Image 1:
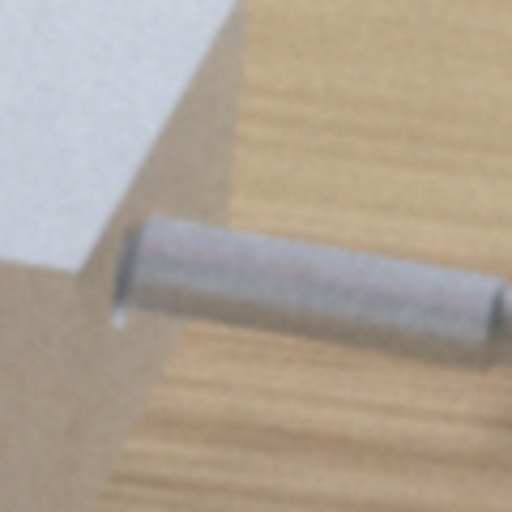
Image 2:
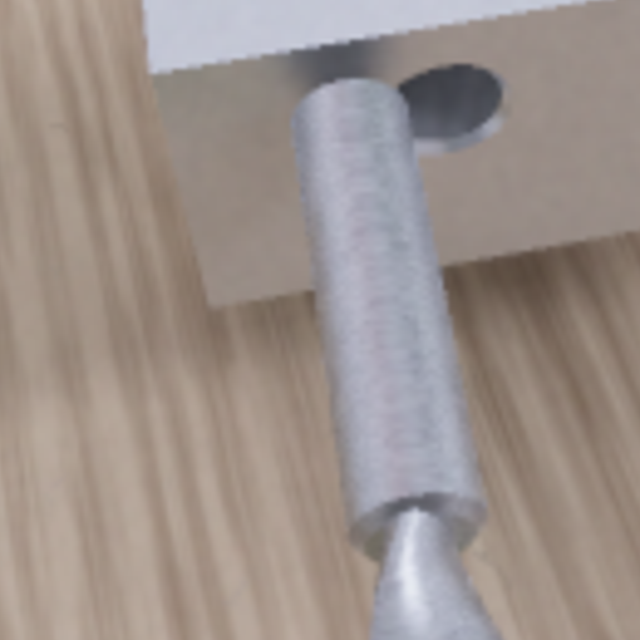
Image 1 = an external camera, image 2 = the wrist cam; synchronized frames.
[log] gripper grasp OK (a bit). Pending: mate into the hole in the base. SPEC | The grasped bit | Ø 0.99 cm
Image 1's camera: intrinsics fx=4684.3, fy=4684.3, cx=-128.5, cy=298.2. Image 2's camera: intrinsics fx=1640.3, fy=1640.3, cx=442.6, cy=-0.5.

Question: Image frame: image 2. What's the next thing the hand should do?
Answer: Move the bit 8.2 mm right and 6.6 mm away from the camera. Then slide it straight in.
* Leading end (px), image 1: [136, 260]
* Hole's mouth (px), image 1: [127, 271]
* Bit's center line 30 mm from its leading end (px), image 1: [418, 311]
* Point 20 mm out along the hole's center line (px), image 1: [311, 302]
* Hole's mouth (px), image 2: [445, 111]
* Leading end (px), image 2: [348, 109]
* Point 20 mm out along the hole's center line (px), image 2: [493, 299]
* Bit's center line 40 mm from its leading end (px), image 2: [423, 557]
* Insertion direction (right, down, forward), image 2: [-0.19, -0.72, 0.67]
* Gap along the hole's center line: 2.7 mm
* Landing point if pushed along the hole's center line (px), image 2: [343, 85]
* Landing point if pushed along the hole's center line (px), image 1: [111, 256]
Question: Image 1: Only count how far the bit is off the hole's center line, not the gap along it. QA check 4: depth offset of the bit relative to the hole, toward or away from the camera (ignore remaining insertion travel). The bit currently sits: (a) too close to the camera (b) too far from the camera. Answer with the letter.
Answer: a
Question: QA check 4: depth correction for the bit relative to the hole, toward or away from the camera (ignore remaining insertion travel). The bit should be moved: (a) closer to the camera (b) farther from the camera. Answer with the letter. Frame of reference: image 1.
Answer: b
